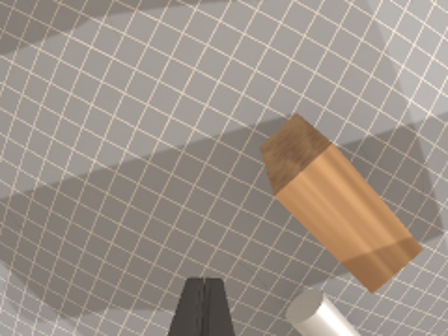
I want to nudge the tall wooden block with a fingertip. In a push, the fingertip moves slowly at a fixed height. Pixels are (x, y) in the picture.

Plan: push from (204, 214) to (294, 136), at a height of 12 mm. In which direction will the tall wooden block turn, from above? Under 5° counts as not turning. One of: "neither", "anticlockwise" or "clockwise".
clockwise
